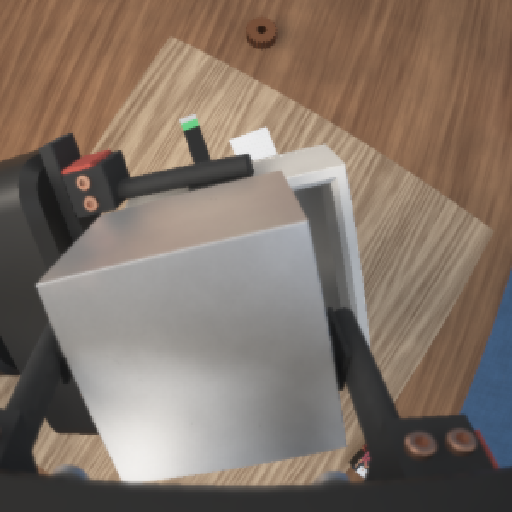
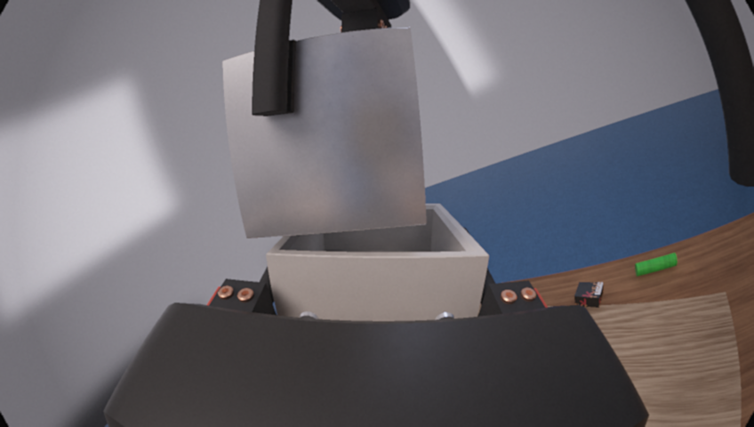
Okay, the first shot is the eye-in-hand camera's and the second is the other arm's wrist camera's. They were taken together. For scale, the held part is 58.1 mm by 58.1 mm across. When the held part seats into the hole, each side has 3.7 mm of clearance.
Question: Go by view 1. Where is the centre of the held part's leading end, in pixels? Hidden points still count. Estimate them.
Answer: [212, 277]
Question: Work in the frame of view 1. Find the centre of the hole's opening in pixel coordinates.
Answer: [256, 292]
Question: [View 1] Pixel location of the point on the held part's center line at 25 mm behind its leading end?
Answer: [208, 310]
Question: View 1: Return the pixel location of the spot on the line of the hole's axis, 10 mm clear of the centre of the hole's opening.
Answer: [258, 306]
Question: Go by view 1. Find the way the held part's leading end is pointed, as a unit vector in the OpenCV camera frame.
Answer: [0.04, -0.36, 0.93]
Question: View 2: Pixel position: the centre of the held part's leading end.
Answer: [342, 207]
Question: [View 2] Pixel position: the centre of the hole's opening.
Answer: [377, 221]
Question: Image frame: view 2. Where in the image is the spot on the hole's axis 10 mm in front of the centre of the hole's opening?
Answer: [377, 200]
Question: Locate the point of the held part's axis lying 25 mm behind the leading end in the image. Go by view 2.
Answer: [335, 146]
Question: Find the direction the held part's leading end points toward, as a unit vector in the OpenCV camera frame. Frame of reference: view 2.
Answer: [0.09, 0.96, 0.28]
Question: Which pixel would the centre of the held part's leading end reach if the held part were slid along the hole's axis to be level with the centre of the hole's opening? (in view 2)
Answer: [343, 230]
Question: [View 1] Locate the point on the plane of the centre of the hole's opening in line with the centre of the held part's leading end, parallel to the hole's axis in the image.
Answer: [212, 264]
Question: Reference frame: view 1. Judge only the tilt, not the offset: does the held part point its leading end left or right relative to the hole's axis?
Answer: right
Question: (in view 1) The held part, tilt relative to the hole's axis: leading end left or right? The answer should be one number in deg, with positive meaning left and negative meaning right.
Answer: -2
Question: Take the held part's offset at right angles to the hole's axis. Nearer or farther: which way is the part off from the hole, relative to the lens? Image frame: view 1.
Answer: Nearer
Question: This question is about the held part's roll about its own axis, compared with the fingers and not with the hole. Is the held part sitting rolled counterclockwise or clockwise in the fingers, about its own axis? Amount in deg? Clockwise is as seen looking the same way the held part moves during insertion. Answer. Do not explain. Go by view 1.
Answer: 16° counterclockwise
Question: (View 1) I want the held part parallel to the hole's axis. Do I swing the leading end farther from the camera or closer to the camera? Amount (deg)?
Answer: 5° closer
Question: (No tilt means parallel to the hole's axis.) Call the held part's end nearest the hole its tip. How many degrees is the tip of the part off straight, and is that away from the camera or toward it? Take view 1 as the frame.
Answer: 5°, away from the camera
